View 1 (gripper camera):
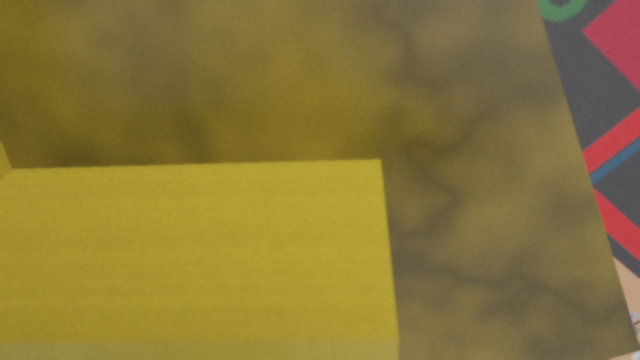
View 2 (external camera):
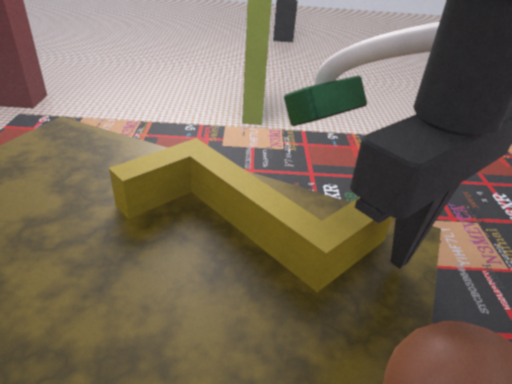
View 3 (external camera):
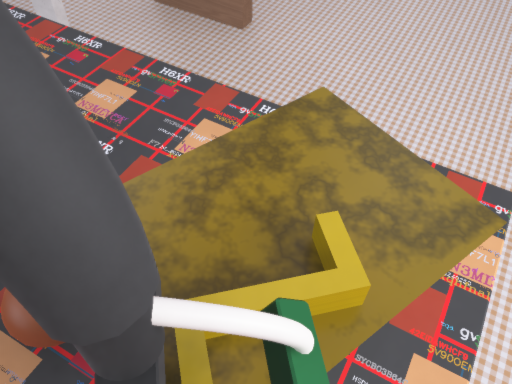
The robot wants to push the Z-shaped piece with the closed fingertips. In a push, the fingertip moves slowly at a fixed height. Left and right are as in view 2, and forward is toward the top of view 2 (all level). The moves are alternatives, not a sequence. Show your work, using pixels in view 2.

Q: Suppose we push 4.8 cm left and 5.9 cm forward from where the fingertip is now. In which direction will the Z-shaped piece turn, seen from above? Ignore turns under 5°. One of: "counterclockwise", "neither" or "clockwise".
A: Center of mass: [248, 204]
Path: [399, 263] to [318, 207]
Looking along the push, its line passes 5.4 cm right of the center of mass.
Pushing on the right turns it counterclockwise.
Answer: counterclockwise

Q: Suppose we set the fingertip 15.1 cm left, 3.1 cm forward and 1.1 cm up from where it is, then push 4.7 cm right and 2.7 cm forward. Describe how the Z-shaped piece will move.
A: Center of mass: [248, 204]
Path: [182, 211] to [247, 192]
Looking along the push, its line passes 1.4 cm left of the center of mass.
Pushing on the left turns it clockwise.
Answer: It slides, and turns clockwise by about 10° (seen from above).

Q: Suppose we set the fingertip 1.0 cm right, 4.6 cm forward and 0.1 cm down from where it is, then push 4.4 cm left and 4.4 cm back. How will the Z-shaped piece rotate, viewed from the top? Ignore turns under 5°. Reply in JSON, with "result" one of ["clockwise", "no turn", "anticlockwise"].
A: Center of mass: [248, 204]
Path: [394, 222] to [348, 260]
Looking along the push, its line passes 7.7 cm left of the center of mass.
Pushing on the left turns it clockwise.
Answer: {"result": "clockwise"}
